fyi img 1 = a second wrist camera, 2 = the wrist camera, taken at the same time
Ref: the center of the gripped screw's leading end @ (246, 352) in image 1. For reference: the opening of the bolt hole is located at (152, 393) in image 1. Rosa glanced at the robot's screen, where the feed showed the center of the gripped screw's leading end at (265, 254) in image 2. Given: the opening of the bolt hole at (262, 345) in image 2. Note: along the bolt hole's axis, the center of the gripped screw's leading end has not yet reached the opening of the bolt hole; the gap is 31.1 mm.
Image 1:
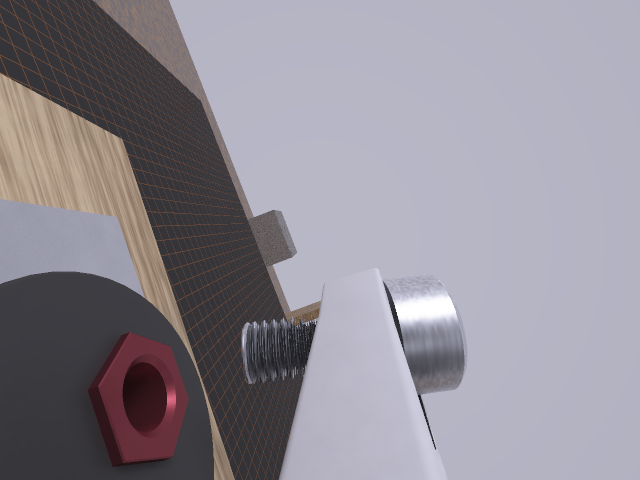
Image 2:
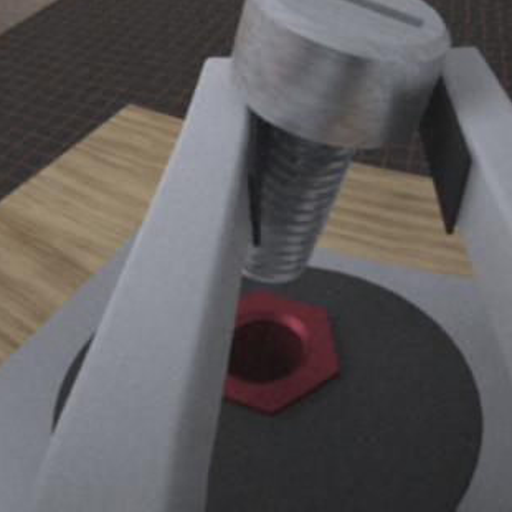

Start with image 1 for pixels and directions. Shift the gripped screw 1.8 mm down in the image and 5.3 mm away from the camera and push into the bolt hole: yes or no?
No. That move goes the wrong way. Swing the gripped screw's back end 13° up in the image and 10° toward the camera, pivoting on its tip. Shift the gripped screw 1.8 mm down in the image and 5.3 mm toward the camera. Then push it straight in.
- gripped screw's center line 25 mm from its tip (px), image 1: (322, 343)
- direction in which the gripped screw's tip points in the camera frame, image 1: [-0.99, 0.10, -0.06]
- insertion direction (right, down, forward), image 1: [-0.93, 0.36, 0.05]
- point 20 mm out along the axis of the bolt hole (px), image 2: (259, 300)
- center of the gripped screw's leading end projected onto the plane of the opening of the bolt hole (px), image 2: (269, 330)
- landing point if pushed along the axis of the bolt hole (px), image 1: (161, 384)
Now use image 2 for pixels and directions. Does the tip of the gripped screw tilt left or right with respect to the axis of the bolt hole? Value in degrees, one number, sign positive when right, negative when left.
-16
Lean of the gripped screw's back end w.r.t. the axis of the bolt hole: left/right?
right
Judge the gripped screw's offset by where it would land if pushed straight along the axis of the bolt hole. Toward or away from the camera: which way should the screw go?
Toward the camera
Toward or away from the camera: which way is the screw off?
Away from the camera
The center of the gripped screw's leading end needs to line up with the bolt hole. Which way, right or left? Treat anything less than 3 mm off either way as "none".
none
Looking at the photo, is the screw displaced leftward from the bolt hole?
No
